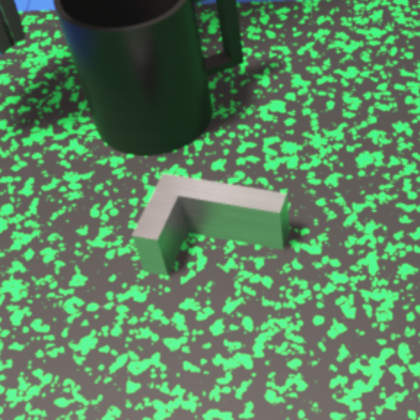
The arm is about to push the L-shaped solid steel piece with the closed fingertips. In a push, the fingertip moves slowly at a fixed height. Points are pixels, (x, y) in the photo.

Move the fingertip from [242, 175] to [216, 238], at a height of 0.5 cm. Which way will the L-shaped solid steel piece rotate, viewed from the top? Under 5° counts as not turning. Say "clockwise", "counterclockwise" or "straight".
clockwise
